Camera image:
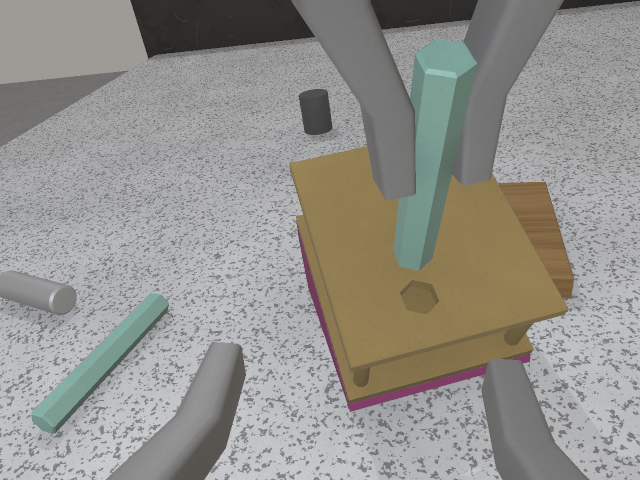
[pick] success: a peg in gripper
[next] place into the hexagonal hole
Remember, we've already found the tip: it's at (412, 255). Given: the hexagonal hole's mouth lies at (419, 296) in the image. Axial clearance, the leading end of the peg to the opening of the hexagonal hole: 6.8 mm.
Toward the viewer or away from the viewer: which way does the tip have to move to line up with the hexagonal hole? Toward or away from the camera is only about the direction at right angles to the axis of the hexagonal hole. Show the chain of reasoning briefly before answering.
Tip at (412, 255), hexagonal hole at (419, 296)
Gap along the axis ≈ 6.8 mm
Pushed straight in, it lands at (409, 267)
Its miss has a component of 25.8 px away from the viewer
Scale that way ≈ 3.03 px/mm
Offset = 25.8 / 3.03 = 8.5 mm
Answer: toward

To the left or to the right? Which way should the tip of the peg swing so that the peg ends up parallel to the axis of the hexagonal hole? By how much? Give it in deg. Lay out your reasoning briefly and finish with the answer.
Tip at (412, 255)
50 mm back along its center line: (434, 125)
If it were straight, that would be at (441, 129)
The difference has a component of 7.3 px to the left
At about 4.99 px/mm, that's 7.3 / 4.99 = 1.5 mm
Its rear end leans asin(1.5 / 50) = 2° that way, so its tip points to the right
Answer: left, 2°
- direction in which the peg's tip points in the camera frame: [0.05, 0.55, 0.84]
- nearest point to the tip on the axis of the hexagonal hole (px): (422, 285)
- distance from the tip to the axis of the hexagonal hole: 9.8 mm
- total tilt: 2°
